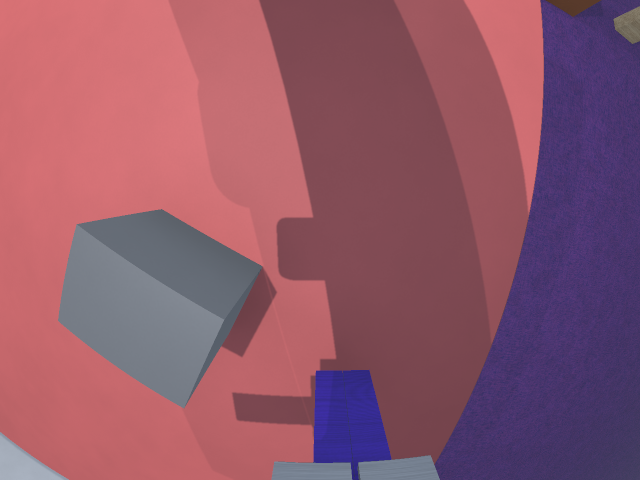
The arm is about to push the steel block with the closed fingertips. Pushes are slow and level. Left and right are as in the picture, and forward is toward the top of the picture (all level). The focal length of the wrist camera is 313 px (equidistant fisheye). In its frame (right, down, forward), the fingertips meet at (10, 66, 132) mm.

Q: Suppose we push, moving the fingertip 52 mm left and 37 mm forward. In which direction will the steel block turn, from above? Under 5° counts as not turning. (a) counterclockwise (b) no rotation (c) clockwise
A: b

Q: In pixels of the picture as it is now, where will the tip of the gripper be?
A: (221, 309)

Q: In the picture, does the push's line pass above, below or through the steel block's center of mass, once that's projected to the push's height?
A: Through it

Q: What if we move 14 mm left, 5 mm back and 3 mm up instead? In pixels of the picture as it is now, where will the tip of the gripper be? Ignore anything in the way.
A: (311, 398)
